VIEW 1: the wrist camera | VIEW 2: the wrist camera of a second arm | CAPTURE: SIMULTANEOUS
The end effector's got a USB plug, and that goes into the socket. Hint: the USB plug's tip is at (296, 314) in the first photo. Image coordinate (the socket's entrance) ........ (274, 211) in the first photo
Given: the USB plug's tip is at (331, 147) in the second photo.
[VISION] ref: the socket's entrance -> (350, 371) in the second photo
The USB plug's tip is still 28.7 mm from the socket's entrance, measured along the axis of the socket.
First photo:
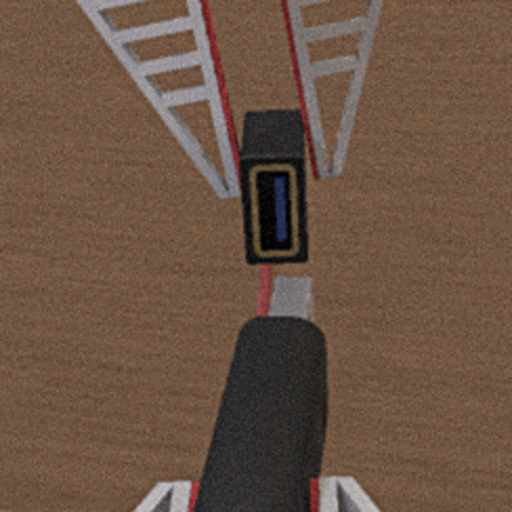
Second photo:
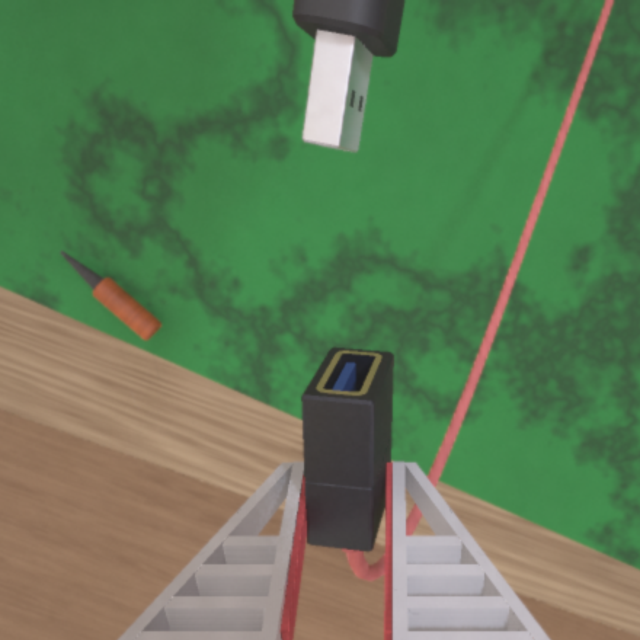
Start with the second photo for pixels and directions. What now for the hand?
Tilt the USB plug's back end 10° left and 9° to the near side, pivoting on its leading end. Move the USB plug 2.2 mm right and 3.7 mm to the near side. Then push it straight in.
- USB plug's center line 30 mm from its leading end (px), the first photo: (264, 482)
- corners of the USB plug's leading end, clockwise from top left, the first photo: (276, 275), (312, 276), (315, 352), (281, 351)
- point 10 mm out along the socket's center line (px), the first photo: (273, 236)
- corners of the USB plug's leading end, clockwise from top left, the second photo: (301, 140), (338, 148), (358, 153), (324, 146)
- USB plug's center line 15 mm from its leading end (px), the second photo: (351, 13)
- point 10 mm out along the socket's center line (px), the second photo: (350, 302)
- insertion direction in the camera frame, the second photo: [-0.02, 0.88, 0.47]
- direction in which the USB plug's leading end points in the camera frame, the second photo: [-0.18, 0.93, 0.32]
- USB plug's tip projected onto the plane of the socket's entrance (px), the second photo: (334, 361)
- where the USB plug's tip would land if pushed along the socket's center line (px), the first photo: (295, 231)
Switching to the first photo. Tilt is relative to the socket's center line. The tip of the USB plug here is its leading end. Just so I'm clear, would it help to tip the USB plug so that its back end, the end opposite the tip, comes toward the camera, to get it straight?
Yes
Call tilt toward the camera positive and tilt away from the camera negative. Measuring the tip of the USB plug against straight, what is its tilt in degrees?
+11°
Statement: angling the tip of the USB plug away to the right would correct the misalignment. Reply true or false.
false
